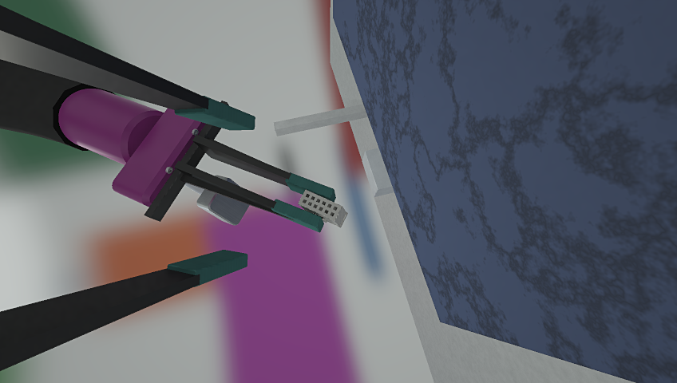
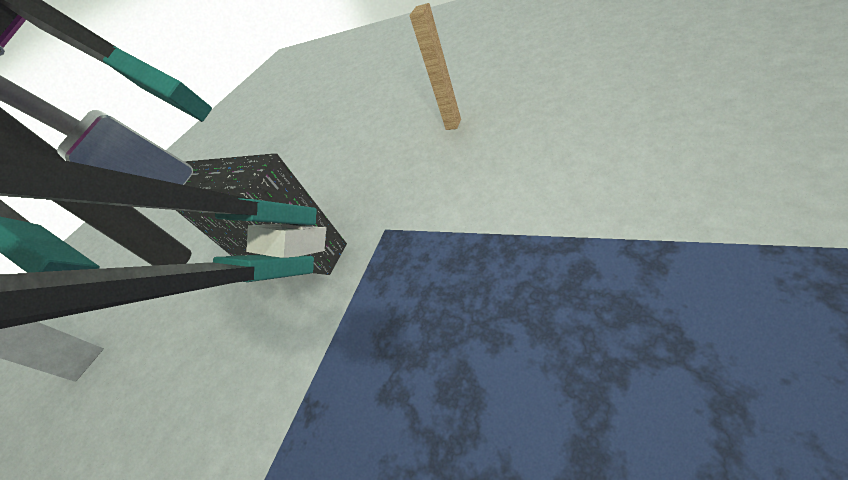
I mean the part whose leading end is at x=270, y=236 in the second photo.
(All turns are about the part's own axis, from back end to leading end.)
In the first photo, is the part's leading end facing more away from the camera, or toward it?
Toward
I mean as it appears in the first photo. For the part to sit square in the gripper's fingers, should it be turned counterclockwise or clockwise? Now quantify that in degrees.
Counterclockwise, 5 deg
